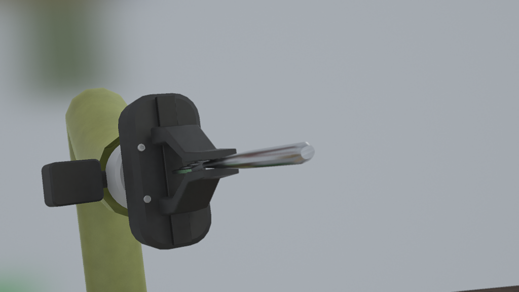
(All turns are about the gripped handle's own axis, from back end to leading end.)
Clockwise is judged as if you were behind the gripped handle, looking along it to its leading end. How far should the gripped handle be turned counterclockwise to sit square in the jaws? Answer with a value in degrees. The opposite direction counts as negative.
15
